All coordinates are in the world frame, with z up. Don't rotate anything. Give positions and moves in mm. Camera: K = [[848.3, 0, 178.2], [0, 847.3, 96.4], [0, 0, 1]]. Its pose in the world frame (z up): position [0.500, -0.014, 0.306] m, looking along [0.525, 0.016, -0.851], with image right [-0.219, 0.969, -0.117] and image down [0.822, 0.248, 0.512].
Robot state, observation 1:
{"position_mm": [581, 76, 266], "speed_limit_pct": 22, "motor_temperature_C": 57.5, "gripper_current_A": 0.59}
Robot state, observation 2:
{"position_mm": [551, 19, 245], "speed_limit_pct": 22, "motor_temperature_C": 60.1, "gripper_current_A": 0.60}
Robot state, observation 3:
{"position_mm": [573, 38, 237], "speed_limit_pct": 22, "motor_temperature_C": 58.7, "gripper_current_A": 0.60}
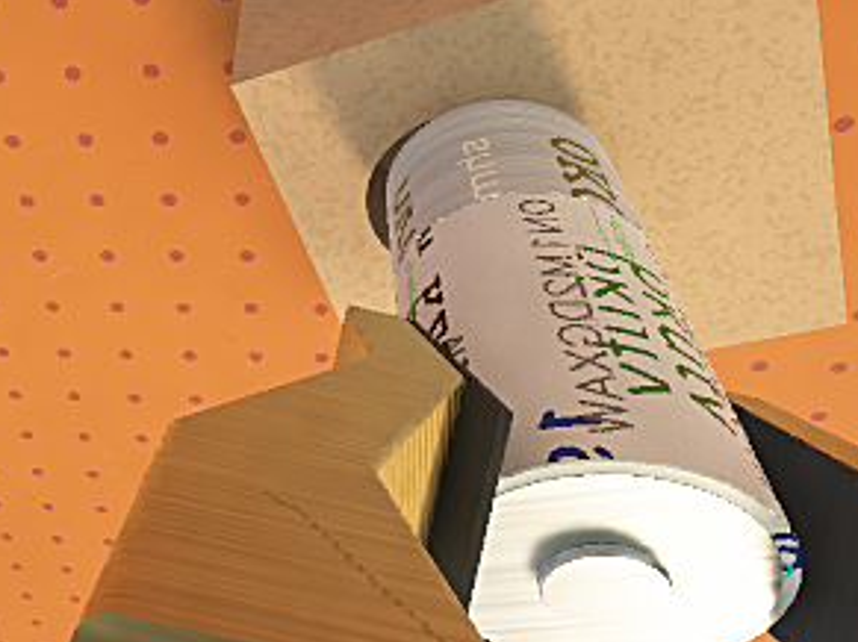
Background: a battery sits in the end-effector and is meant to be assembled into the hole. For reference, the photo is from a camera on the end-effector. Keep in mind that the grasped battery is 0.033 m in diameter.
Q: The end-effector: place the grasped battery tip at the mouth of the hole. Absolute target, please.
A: [578, 37, 234]

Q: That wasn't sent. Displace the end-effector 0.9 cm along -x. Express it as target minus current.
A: [-9, 0, 0]

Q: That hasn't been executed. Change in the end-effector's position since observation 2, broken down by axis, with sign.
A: [22, 19, -8]
